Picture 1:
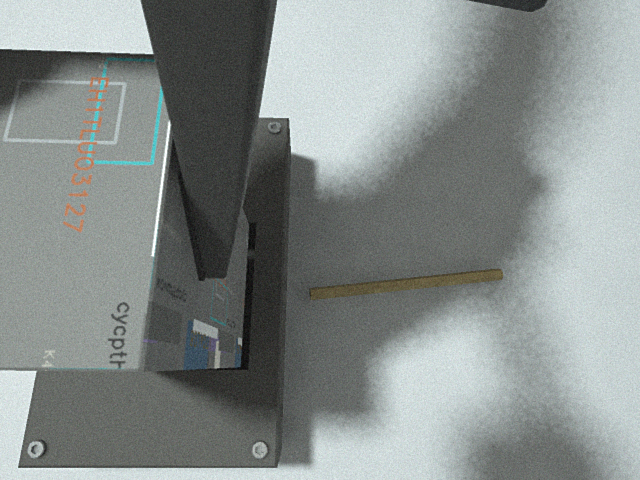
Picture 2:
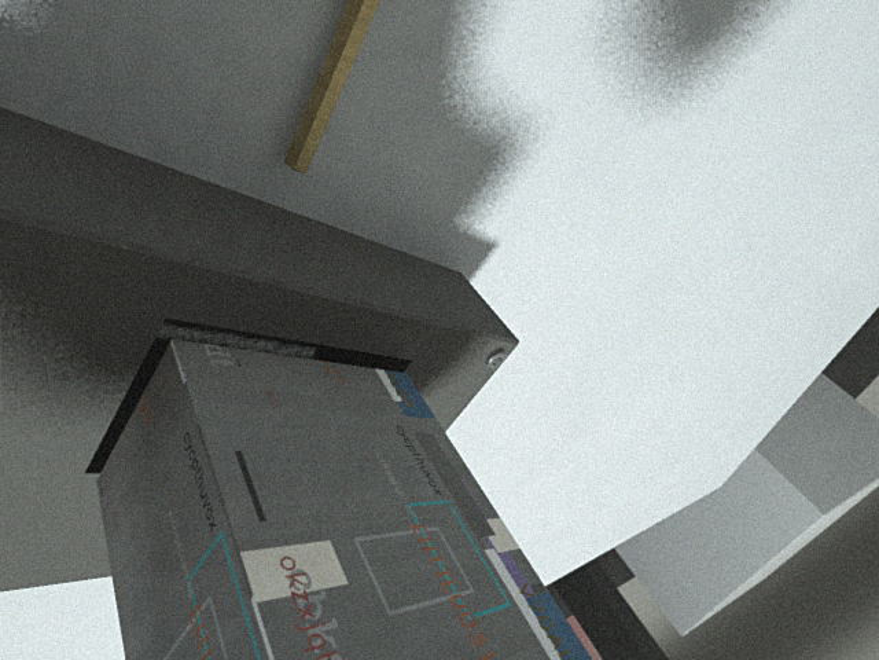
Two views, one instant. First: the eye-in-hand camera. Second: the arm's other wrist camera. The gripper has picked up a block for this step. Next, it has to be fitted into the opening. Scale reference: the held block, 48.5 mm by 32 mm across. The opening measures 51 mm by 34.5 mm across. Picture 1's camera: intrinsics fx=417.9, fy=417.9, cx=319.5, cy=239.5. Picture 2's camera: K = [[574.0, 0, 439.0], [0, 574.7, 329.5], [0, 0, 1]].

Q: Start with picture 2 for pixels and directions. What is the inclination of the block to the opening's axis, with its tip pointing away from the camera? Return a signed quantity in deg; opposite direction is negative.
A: 0

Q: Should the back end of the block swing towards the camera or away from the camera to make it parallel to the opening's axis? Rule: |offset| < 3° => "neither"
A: neither

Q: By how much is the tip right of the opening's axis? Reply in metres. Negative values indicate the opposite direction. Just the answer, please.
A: -0.0005

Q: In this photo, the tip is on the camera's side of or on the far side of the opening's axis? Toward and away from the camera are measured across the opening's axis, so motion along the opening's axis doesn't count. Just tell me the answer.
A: far side

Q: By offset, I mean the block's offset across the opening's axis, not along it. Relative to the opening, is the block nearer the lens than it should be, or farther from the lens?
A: Farther
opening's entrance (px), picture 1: [202, 291]
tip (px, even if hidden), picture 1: [197, 292]
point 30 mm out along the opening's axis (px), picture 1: [176, 273]
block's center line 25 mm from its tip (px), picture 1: [176, 277]
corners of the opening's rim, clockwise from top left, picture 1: [159, 220], [256, 222], [248, 370], [141, 369]
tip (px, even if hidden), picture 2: [268, 419]
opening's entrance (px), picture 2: [267, 410]
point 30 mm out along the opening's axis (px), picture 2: [325, 550]
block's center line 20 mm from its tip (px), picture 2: [304, 508]
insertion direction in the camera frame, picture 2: [-0.48, -0.65, 0.59]
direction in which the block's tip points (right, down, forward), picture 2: [-0.48, -0.65, 0.59]
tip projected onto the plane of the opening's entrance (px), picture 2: [266, 414]
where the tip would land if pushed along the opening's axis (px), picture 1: [198, 292]
